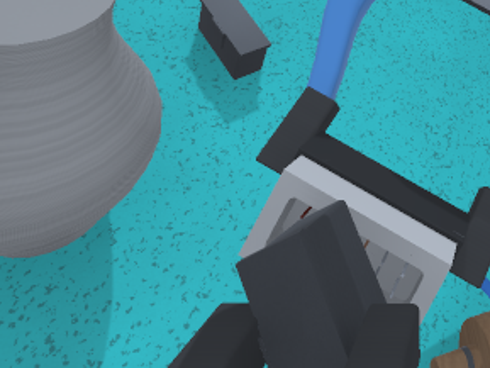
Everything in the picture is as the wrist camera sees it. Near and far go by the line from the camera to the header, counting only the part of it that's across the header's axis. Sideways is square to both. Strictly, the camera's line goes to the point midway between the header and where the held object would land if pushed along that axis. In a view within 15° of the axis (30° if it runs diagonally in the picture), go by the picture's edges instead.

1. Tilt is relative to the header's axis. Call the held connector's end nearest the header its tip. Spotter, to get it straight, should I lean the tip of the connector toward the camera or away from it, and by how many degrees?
Toward the camera, 3°
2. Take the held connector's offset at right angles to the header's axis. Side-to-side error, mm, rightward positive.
5 mm
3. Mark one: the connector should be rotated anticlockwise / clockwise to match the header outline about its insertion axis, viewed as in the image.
anticlockwise
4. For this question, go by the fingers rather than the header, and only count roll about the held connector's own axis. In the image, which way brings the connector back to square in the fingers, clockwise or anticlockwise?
clockwise
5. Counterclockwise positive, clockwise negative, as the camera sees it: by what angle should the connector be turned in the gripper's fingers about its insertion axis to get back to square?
-26°
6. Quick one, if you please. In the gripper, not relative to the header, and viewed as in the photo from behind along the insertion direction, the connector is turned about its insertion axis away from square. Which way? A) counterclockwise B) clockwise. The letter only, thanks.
A
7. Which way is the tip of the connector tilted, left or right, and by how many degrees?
Right, 6 degrees
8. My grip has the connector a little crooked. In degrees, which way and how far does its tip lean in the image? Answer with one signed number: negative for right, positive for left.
-6°
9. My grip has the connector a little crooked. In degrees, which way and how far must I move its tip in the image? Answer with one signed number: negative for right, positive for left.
6°
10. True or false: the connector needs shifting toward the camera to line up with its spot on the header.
True
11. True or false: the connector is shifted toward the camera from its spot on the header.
False
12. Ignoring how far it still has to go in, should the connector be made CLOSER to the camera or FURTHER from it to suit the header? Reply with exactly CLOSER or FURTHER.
CLOSER
